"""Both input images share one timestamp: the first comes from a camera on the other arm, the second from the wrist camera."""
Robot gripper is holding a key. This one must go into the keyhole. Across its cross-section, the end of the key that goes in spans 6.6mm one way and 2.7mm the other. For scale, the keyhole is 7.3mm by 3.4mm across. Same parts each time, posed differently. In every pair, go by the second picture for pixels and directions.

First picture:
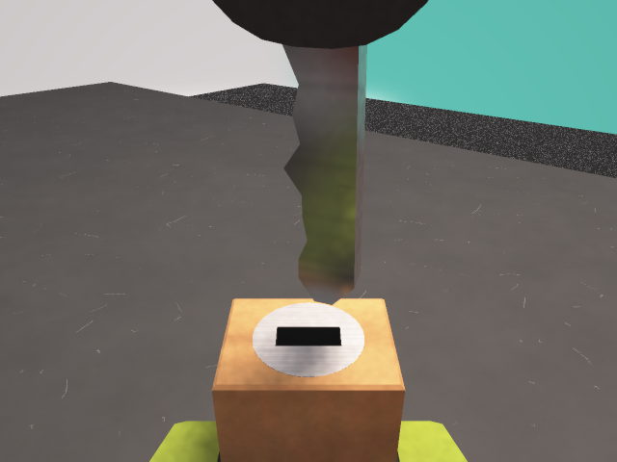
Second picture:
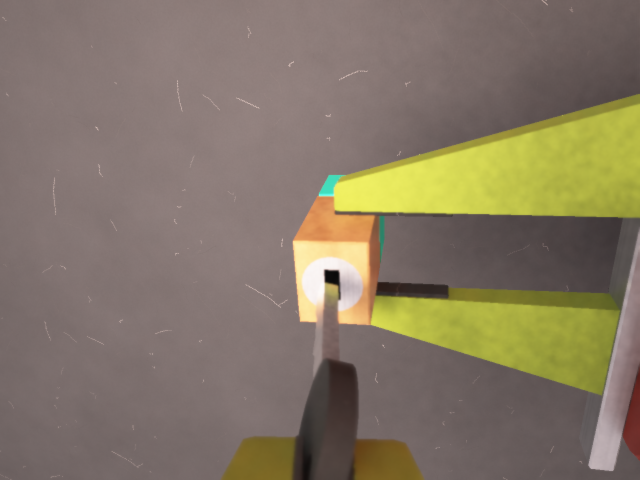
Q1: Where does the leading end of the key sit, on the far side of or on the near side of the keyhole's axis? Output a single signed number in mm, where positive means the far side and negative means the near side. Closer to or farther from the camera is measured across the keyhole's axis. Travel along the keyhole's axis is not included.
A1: -1.8

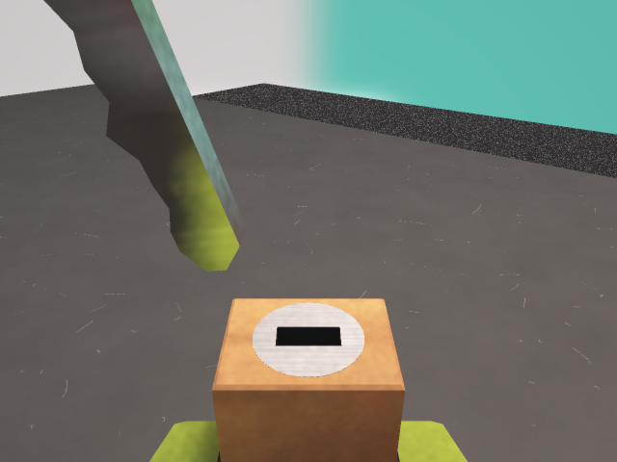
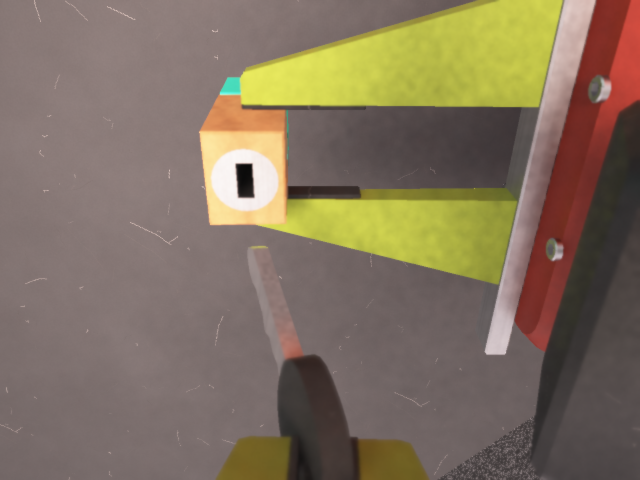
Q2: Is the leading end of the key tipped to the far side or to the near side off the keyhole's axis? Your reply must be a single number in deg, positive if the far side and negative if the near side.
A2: -9
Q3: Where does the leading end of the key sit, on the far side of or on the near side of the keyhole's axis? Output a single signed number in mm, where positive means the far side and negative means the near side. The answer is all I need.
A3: 8.0
